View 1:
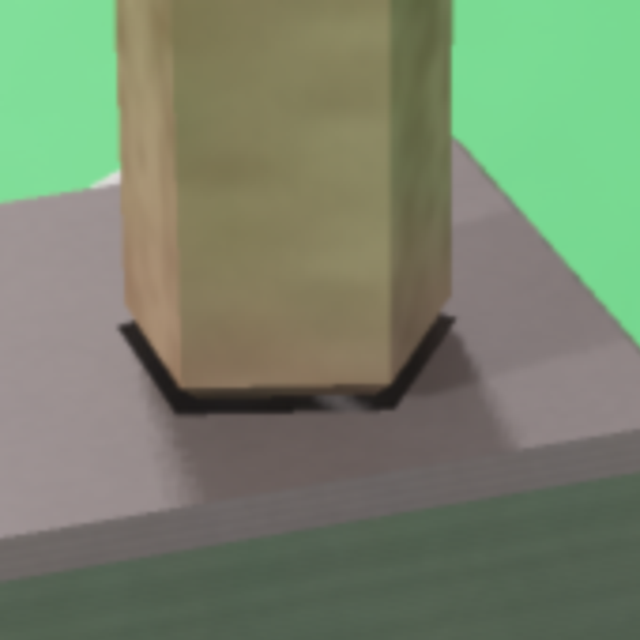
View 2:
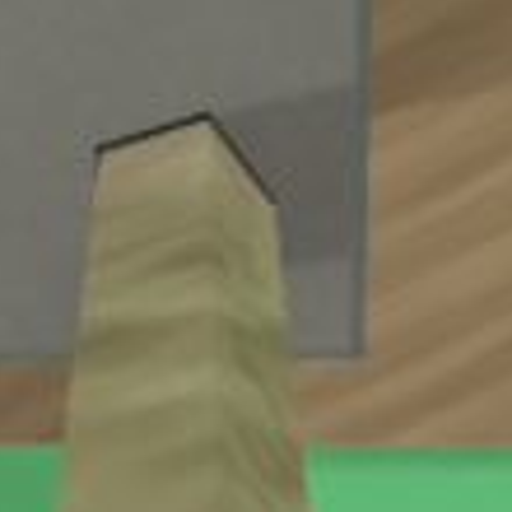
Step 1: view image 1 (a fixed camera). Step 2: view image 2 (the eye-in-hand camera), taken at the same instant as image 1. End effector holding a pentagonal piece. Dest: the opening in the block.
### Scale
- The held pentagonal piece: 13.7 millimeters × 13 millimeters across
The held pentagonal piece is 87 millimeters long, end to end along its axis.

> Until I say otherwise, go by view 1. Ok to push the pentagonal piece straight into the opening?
Yes. It's lined up and straight, so push it straight in.
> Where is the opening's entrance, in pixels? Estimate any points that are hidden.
[285, 346]
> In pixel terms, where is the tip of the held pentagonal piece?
[287, 342]
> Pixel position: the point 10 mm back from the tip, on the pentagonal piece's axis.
[283, 120]
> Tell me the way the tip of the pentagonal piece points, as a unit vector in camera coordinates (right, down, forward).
[0.07, 0.83, 0.55]
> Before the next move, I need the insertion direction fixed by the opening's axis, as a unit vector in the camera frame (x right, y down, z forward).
[0.07, 0.83, 0.55]
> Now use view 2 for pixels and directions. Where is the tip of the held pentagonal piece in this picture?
[177, 202]
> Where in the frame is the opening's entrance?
[177, 201]
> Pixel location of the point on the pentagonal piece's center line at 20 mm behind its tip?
[176, 311]
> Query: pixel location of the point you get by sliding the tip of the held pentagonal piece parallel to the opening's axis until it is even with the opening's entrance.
[178, 201]
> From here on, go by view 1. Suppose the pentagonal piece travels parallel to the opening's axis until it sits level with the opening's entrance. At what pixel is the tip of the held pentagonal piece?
[287, 346]
